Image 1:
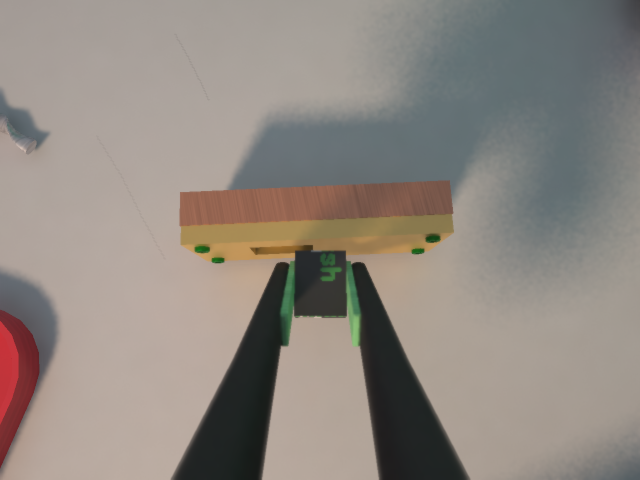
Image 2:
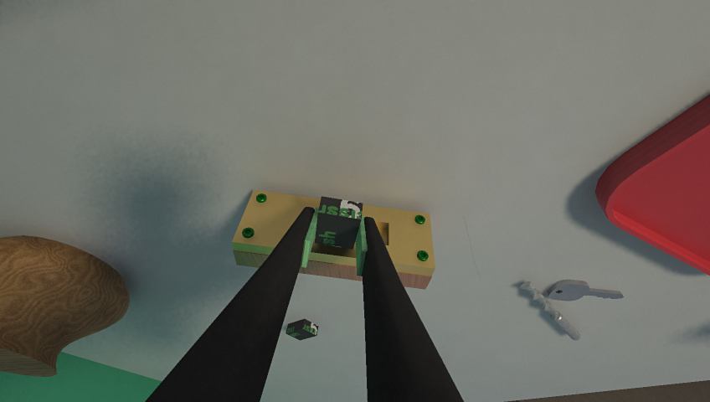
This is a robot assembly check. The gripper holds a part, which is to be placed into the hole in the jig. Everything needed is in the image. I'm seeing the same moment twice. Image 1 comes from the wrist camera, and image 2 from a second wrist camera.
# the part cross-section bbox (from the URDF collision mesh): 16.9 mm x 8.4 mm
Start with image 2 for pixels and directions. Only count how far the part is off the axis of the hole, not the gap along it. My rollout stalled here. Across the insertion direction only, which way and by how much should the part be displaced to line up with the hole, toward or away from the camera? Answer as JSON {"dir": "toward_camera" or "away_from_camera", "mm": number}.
{"dir": "away_from_camera", "mm": 10.0}
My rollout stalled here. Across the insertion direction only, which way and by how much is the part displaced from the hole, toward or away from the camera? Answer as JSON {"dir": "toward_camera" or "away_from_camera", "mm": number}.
{"dir": "toward_camera", "mm": 10.0}
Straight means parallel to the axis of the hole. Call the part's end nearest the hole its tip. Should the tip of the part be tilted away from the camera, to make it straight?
No
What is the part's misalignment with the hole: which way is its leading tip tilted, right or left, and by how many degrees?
Left, 3 degrees
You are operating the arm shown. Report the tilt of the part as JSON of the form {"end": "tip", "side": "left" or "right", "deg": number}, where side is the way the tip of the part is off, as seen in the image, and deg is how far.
{"end": "tip", "side": "left", "deg": 3}
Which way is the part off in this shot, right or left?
It's off to the left.
